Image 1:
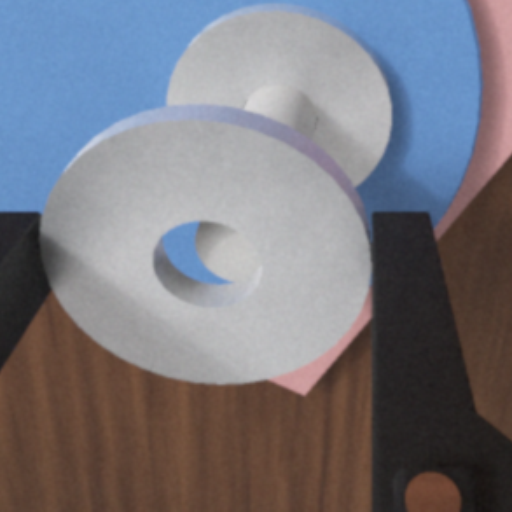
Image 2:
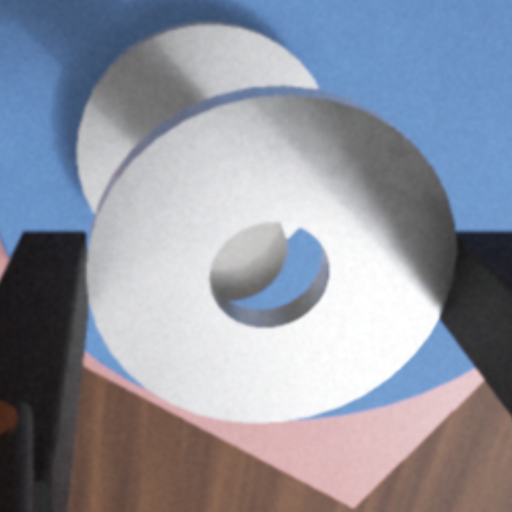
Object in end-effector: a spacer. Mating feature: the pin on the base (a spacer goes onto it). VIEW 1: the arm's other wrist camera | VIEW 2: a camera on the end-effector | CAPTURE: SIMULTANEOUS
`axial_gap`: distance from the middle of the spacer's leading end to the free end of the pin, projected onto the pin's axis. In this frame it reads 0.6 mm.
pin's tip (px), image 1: [245, 245]
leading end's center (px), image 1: [215, 243]
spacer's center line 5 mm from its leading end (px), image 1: [207, 265]
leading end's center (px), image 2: [263, 259]
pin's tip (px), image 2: [231, 252]
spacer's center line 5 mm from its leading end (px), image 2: [269, 276]
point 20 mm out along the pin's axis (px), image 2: [252, 327]
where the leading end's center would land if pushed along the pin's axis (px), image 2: [262, 257]
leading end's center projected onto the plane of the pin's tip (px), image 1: [215, 241]

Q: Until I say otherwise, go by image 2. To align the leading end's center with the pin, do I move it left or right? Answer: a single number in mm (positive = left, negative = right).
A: 3.9

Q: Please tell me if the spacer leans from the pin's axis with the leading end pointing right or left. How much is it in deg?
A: 0°

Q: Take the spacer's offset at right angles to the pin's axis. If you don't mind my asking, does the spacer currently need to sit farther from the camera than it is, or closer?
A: closer
